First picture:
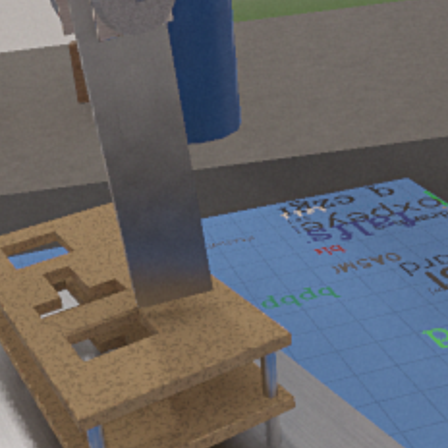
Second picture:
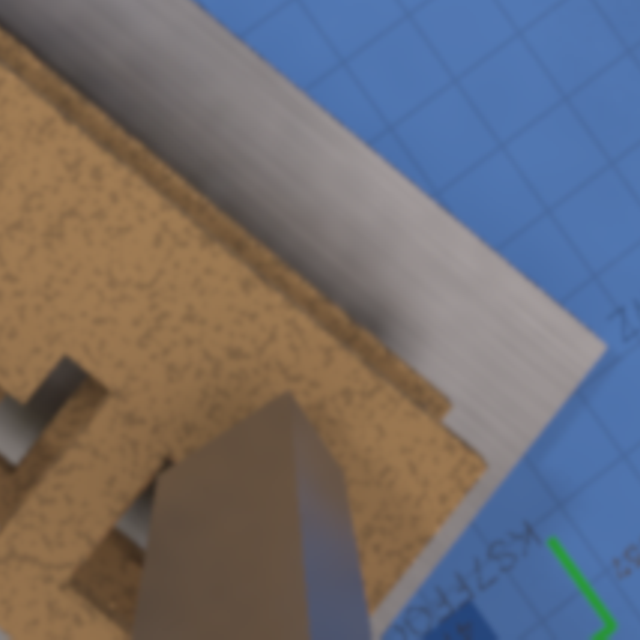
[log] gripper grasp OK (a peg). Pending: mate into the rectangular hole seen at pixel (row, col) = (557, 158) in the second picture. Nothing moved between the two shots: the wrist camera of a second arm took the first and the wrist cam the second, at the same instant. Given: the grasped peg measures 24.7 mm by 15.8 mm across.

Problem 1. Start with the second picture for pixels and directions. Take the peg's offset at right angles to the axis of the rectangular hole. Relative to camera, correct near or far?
Far
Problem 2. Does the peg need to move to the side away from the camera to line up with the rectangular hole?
Yes
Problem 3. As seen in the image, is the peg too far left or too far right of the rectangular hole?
Too far right
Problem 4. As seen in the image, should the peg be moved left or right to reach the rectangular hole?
Left
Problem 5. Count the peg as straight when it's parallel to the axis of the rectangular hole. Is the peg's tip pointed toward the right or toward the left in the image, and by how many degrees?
Toward the right, 3.3°
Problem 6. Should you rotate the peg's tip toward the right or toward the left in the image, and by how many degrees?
Toward the left, 3.3°
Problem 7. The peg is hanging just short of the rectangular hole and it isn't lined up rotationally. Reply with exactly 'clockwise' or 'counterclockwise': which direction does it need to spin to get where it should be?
counterclockwise
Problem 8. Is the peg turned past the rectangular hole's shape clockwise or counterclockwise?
clockwise
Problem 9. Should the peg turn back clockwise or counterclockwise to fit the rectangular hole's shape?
counterclockwise
